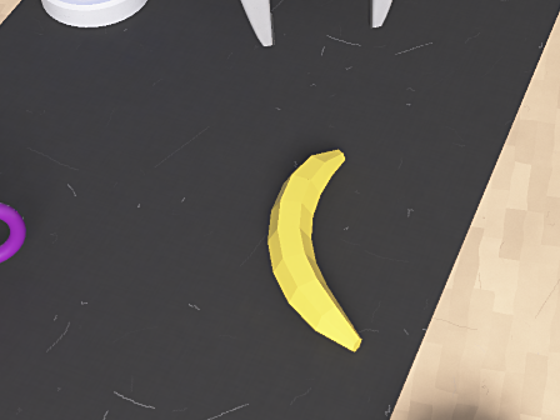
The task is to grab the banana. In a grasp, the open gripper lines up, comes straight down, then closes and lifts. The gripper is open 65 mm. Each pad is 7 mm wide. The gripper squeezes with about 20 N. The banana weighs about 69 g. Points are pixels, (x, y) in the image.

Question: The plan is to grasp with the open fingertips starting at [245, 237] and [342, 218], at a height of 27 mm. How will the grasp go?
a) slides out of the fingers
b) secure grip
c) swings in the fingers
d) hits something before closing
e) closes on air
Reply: e
